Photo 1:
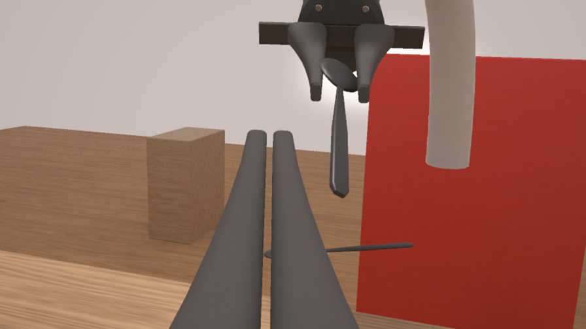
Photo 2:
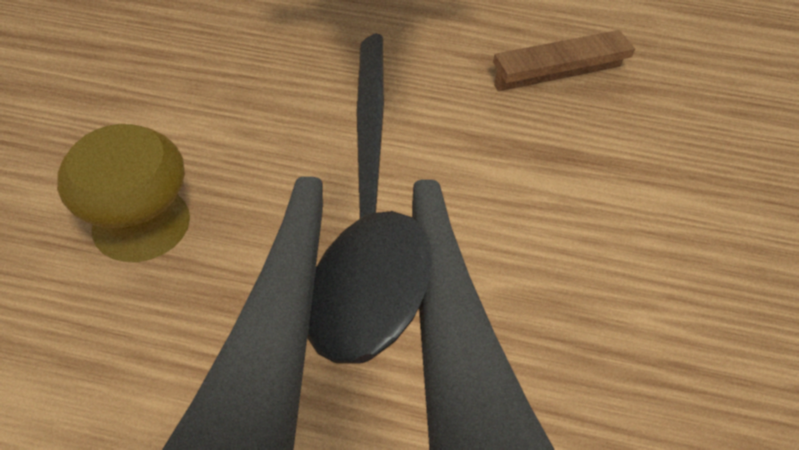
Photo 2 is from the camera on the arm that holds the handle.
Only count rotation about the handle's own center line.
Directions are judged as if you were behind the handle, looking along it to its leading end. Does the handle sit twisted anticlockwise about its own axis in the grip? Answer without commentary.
yes
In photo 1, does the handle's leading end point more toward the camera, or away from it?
toward
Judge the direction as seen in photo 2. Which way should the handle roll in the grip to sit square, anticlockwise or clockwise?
clockwise
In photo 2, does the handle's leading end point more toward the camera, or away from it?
away
